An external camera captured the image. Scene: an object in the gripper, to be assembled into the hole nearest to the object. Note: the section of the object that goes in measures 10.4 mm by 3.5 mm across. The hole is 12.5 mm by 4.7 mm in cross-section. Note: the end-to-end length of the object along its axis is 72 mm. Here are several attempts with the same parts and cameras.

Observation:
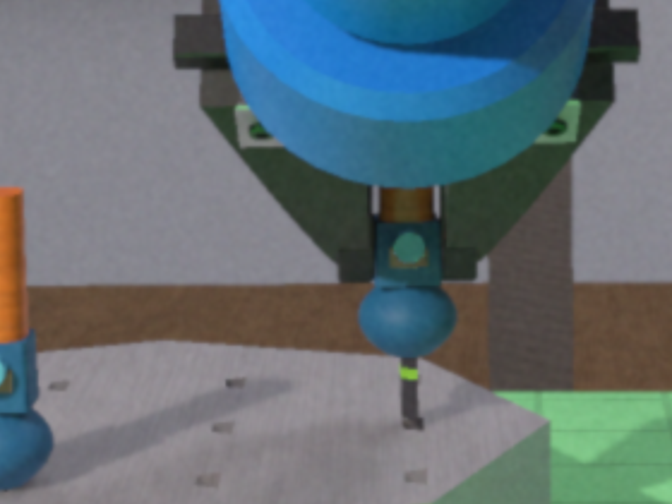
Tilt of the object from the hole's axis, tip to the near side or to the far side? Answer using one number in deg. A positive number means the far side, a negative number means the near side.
0.0
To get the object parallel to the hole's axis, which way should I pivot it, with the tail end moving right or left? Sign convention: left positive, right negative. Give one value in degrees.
0.0
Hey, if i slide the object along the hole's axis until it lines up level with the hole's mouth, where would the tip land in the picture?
(409, 423)

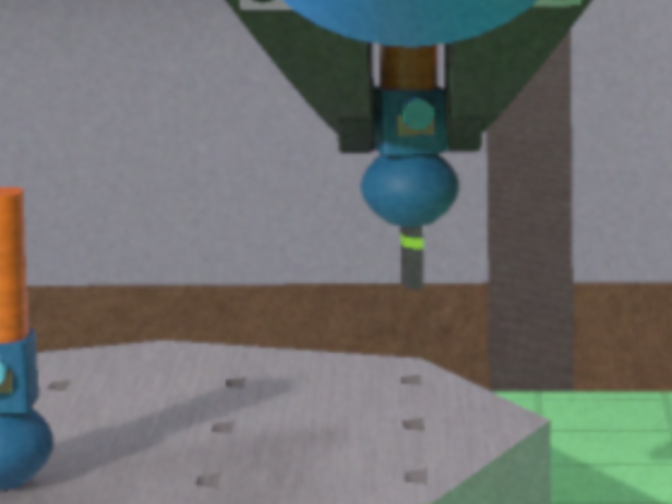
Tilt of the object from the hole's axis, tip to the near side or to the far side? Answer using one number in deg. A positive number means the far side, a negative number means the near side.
0.0
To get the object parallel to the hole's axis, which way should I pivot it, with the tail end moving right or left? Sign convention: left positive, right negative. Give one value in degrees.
0.0
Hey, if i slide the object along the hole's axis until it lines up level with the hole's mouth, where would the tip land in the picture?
(413, 419)

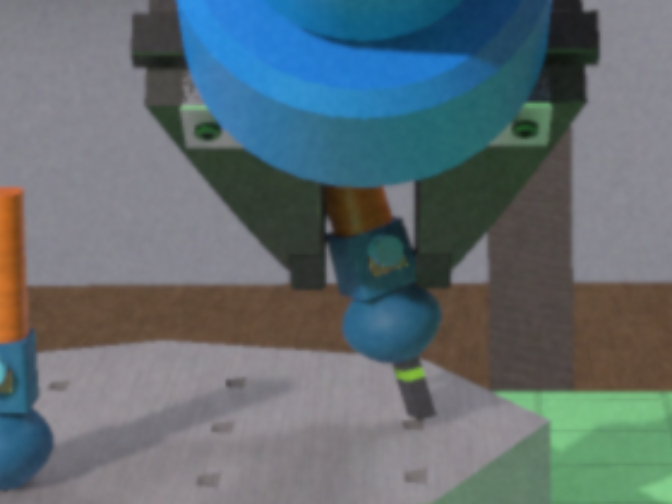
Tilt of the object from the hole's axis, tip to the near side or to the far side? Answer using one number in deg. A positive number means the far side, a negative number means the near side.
2.3
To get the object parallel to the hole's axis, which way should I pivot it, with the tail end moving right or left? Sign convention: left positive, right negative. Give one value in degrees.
-15.7
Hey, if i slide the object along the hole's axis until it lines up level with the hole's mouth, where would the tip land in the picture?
(420, 423)

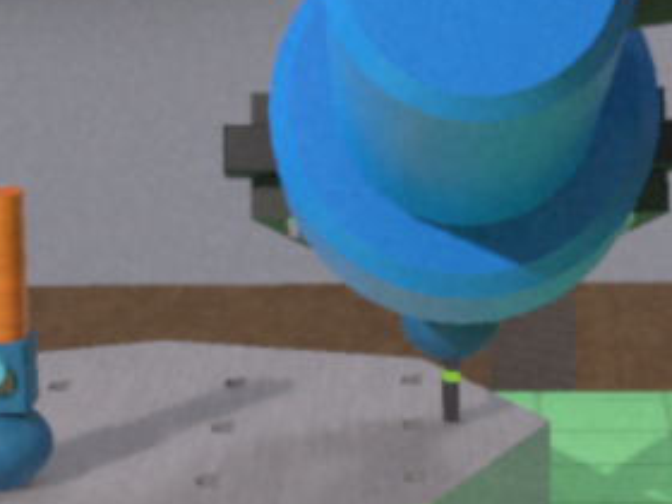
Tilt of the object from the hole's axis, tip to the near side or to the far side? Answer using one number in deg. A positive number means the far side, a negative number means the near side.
-0.1
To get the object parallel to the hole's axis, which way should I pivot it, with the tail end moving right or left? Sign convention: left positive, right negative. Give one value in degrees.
0.5
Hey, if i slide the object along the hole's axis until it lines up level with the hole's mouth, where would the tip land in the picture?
(450, 420)

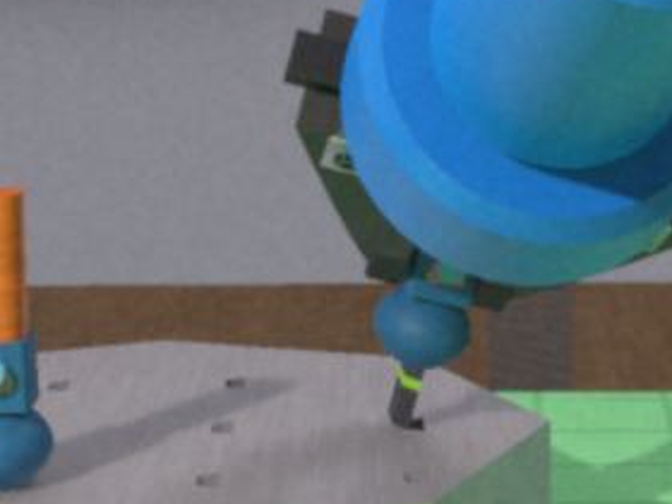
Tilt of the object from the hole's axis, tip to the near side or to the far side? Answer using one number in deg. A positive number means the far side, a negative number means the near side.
5.4
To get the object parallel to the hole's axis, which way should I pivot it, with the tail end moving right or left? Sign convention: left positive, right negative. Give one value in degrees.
15.9
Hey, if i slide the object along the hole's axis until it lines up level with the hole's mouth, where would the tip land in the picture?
(397, 425)

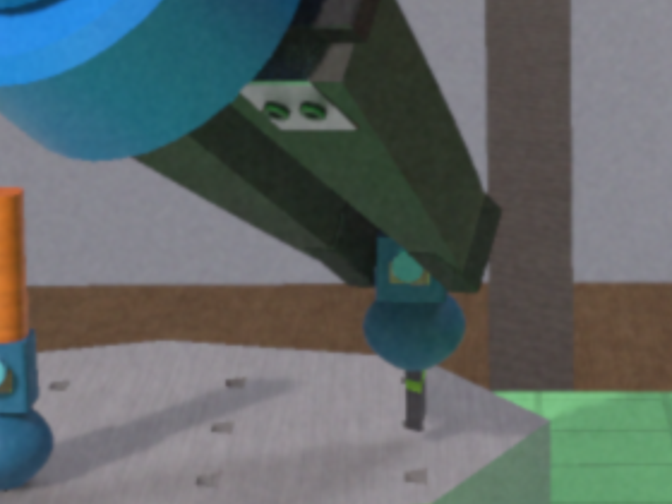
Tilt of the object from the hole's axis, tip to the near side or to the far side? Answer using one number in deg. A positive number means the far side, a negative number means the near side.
9.2
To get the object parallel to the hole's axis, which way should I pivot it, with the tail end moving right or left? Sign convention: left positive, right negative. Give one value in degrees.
0.1
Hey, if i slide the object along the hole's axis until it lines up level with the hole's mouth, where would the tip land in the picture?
(415, 440)
